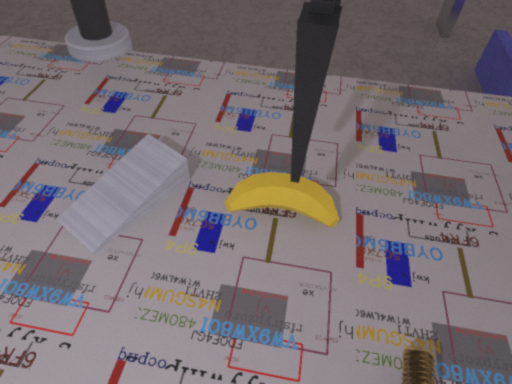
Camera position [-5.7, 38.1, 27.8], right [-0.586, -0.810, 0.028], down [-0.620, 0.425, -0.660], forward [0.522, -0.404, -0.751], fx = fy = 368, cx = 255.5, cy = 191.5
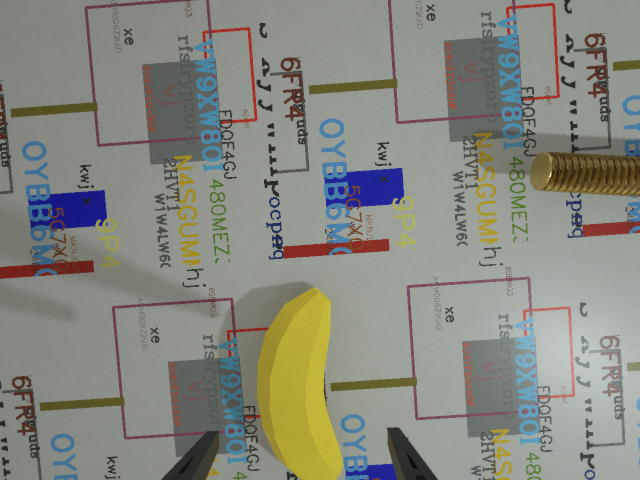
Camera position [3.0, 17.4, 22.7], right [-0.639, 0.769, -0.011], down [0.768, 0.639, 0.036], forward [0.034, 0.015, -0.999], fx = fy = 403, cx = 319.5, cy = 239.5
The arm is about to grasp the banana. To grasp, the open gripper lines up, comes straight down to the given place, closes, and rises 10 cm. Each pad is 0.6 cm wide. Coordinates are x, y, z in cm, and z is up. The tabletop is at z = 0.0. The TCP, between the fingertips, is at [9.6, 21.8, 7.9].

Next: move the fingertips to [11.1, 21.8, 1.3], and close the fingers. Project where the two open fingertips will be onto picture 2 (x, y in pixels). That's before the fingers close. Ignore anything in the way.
[232, 394] and [348, 391]

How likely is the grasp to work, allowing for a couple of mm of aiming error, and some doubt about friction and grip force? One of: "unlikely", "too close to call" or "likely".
likely

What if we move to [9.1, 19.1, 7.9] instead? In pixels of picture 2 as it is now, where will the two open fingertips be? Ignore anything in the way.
[170, 382] and [339, 378]

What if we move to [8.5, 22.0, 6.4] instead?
[250, 400] and [402, 397]

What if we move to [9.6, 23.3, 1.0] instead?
[272, 388] and [387, 386]

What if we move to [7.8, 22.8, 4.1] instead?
[280, 378] and [415, 375]
